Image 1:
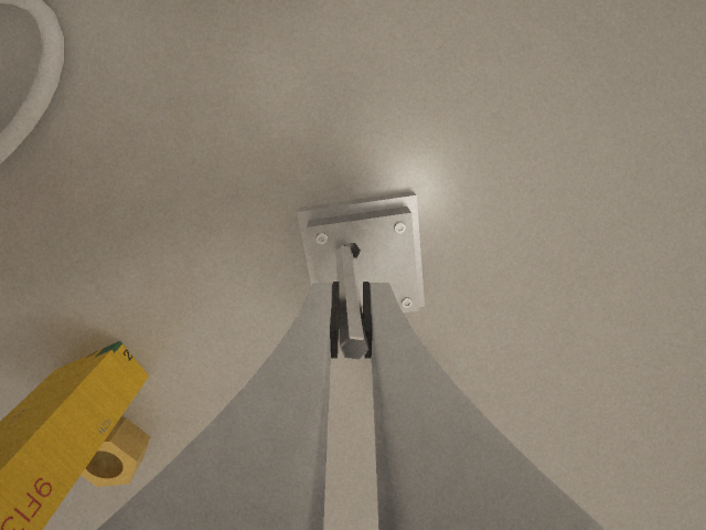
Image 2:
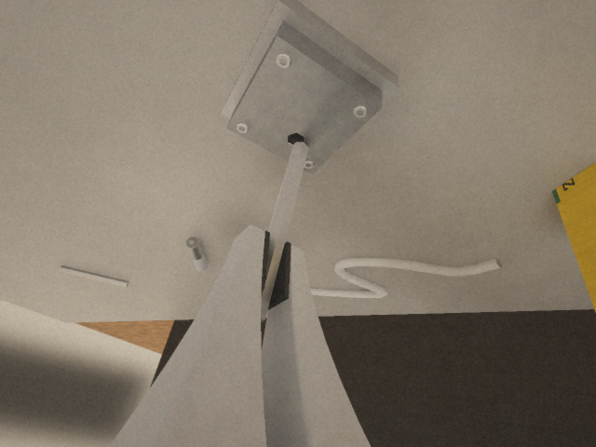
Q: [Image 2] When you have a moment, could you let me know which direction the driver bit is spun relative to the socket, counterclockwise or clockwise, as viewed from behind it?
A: Clockwise
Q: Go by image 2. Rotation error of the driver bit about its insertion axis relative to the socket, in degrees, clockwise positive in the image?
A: +18
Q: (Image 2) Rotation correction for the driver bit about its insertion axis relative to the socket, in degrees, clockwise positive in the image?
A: -18
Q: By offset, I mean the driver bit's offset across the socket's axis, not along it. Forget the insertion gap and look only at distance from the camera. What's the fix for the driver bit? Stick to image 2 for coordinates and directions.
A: Move it toward the camera.
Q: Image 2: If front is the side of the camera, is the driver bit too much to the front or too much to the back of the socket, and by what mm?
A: Too much to the back, 1 mm.
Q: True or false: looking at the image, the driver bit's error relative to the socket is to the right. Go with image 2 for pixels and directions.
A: True
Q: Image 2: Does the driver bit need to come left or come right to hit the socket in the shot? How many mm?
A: Left, 2 mm
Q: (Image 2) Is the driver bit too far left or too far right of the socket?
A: right
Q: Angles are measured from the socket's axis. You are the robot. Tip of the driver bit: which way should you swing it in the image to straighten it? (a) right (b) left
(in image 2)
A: b
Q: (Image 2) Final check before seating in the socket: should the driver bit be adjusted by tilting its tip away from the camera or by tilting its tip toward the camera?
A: It should be adjusted by tilting its tip 2° away from the camera.
